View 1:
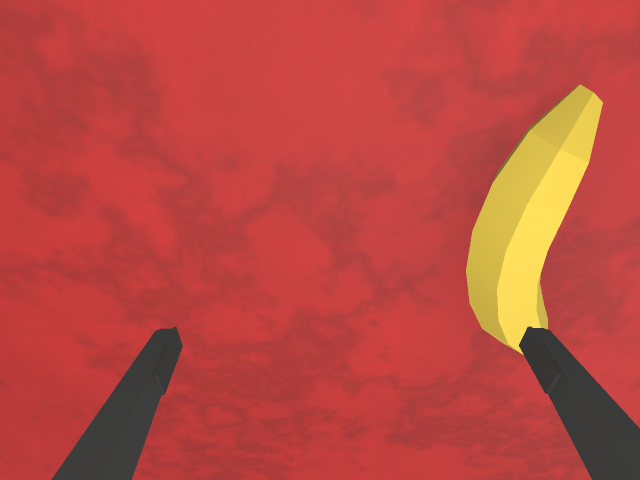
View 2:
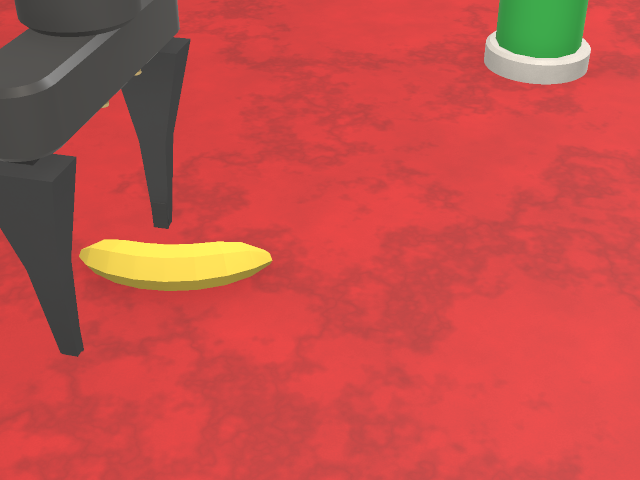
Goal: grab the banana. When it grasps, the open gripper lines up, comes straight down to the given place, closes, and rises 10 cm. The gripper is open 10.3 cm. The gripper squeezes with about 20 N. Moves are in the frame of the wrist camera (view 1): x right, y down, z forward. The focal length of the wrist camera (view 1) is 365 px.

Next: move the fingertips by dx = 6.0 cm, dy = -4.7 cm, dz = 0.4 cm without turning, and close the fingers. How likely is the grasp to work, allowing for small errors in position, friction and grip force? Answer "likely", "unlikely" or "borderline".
borderline
